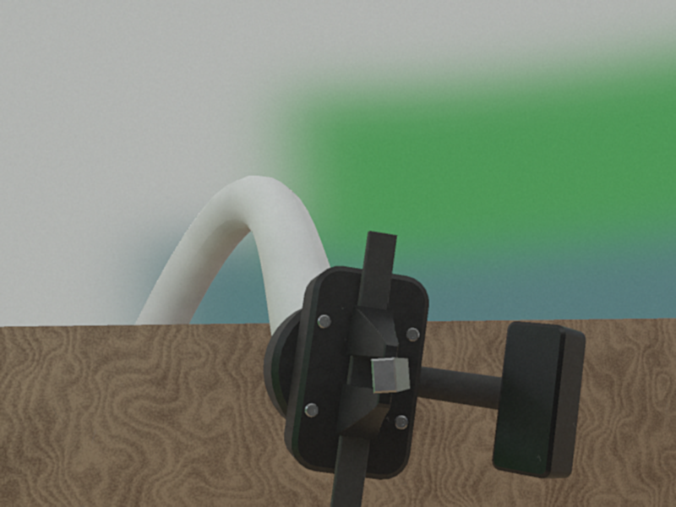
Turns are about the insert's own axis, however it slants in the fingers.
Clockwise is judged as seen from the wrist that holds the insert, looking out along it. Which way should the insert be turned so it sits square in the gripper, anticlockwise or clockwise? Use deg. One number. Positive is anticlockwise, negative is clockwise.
11
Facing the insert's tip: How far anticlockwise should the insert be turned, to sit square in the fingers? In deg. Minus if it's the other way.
-11
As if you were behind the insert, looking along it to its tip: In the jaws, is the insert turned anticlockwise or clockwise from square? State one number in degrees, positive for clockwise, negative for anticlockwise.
11
